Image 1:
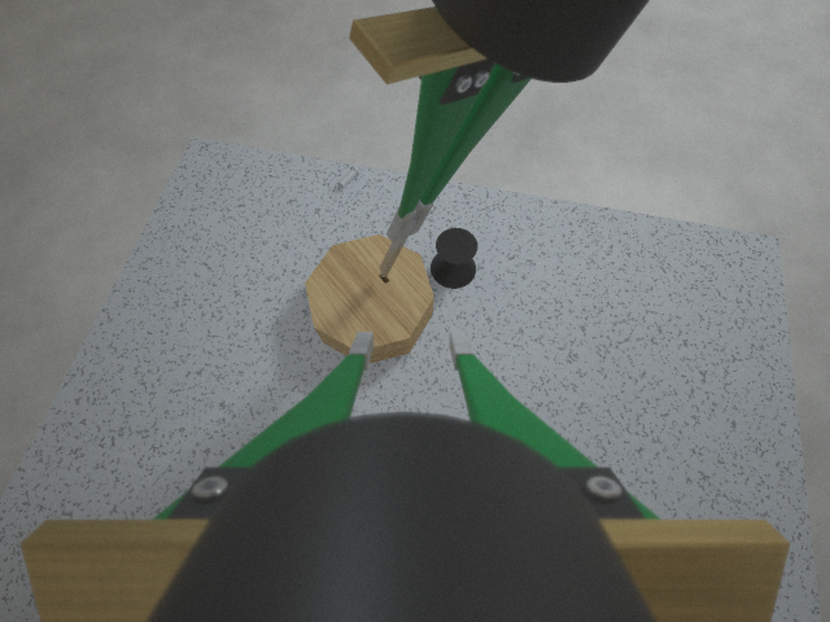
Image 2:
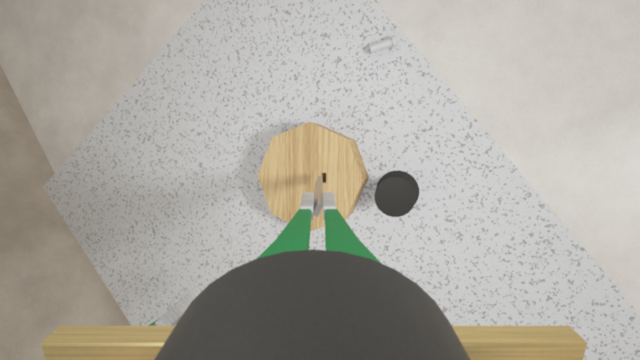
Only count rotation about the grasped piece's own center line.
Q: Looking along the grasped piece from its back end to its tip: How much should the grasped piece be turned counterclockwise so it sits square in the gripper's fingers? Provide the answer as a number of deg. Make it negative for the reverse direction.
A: 23
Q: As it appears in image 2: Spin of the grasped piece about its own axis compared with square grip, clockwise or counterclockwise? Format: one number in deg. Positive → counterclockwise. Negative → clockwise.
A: -23
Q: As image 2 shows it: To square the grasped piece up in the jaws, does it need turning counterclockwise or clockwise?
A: counterclockwise
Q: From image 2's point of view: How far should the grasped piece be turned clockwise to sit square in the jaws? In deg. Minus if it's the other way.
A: -23
